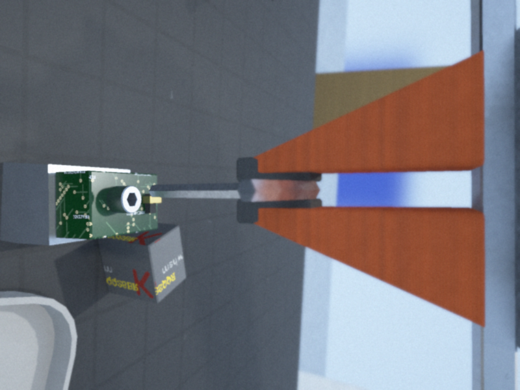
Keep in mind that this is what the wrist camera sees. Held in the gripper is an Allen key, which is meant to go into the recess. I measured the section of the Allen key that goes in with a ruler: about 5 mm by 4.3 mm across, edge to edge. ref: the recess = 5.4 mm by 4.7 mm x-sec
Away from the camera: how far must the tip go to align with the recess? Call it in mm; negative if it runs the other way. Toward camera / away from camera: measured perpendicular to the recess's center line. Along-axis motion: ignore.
-0.7
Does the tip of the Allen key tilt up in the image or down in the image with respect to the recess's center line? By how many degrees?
Up, 1 degree
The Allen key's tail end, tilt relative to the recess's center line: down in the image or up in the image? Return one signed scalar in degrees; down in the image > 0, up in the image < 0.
+1
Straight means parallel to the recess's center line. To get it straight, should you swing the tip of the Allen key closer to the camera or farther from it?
closer
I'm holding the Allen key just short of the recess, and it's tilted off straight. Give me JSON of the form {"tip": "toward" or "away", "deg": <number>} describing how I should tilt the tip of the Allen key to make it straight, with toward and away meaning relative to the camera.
{"tip": "toward", "deg": 17}
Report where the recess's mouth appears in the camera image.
(132, 199)
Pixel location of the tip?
(154, 191)
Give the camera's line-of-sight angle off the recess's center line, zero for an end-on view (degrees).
48 degrees
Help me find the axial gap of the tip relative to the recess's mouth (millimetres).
9.2 mm
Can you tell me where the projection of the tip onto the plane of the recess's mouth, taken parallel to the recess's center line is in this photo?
(133, 191)
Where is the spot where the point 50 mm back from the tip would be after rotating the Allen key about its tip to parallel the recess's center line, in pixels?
(291, 188)
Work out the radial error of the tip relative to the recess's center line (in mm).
3.0 mm
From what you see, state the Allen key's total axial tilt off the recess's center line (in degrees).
17 degrees
